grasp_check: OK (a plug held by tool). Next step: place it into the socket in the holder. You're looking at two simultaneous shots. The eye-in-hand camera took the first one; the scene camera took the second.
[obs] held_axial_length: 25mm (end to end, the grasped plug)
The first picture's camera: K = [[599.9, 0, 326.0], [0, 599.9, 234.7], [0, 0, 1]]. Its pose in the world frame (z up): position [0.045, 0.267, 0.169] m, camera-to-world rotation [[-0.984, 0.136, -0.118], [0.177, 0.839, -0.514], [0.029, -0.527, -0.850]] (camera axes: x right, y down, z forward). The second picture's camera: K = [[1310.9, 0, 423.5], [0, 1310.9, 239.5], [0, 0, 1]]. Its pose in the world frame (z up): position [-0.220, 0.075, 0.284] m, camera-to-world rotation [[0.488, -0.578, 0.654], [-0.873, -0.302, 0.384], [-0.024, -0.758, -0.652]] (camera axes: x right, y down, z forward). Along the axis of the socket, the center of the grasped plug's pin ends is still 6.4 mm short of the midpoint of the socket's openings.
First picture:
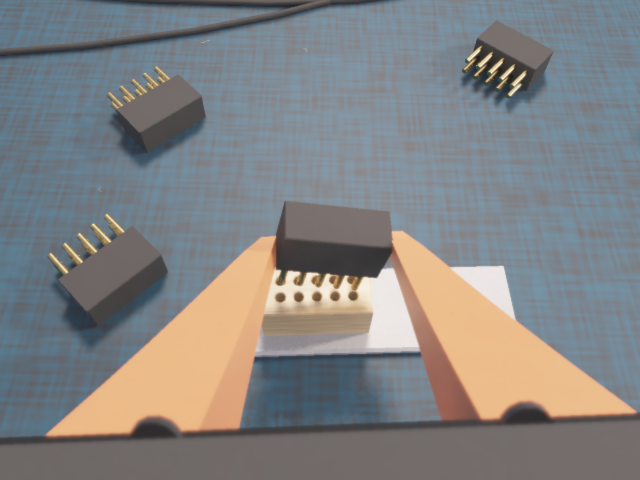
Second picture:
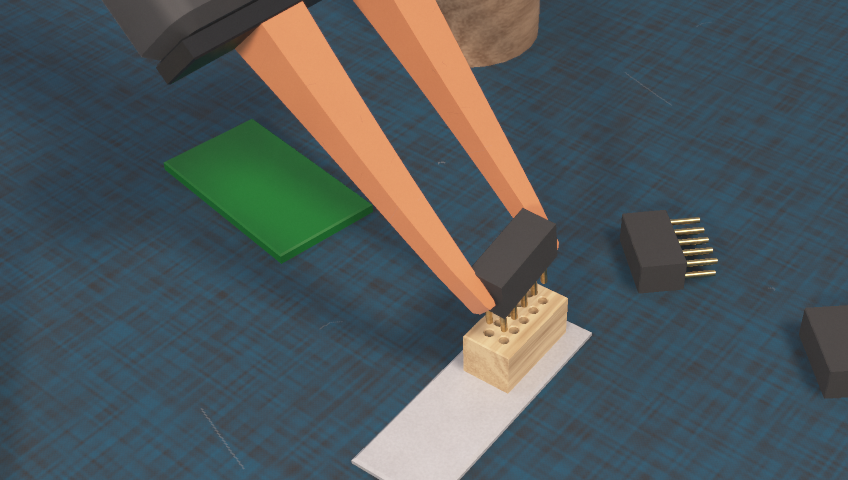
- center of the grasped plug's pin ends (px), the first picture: x=318, y=276
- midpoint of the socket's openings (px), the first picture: x=316, y=288
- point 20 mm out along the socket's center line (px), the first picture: x=317, y=252
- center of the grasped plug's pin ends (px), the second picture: x=517, y=301
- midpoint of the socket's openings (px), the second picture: x=516, y=316
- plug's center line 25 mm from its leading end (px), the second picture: x=512, y=246
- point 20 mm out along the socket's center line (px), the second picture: x=517, y=265
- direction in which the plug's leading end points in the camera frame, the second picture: [0.11, 0.63, 0.77]
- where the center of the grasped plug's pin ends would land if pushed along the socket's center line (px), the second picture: x=516, y=317
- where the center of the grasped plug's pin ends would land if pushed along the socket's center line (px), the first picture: x=317, y=287

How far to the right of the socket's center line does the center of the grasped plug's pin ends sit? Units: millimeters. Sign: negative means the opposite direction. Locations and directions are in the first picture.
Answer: 0.3

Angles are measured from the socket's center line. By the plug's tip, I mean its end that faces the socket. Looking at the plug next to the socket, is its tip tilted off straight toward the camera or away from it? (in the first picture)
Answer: Its tip is tilted off toward the camera.

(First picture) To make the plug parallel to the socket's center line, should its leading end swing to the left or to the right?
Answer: right

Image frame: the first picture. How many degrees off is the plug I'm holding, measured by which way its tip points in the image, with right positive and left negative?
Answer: -11°

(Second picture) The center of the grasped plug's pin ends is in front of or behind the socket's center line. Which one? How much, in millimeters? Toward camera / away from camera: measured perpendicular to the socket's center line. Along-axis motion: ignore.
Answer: in front, 0.5 mm

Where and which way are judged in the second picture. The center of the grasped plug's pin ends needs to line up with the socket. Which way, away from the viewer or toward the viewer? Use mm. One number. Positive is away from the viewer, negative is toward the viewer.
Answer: 0.5
